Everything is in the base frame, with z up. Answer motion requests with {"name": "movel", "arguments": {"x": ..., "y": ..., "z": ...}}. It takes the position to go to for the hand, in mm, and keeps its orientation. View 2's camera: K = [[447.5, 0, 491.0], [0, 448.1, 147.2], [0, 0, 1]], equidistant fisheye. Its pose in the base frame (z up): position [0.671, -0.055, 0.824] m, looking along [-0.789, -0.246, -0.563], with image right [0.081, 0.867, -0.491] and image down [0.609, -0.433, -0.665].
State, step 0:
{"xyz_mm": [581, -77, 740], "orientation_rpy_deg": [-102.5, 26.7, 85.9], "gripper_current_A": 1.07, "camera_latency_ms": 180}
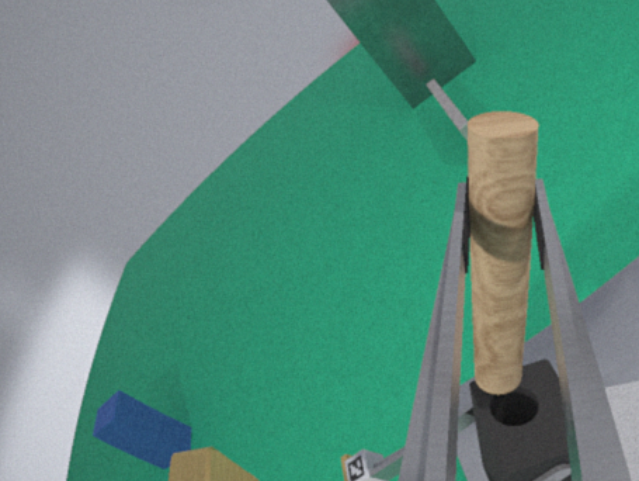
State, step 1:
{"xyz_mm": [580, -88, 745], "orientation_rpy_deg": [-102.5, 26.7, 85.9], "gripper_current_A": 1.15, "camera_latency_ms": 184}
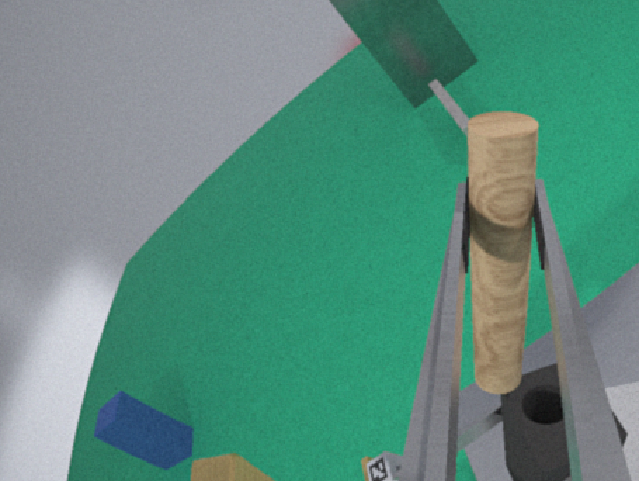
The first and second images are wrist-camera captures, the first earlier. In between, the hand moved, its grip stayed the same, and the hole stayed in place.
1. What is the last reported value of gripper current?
1.15 A
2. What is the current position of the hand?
[580, -88, 745]
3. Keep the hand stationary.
{"name": "movel", "arguments": {"x": 580, "y": -88, "z": 745}}
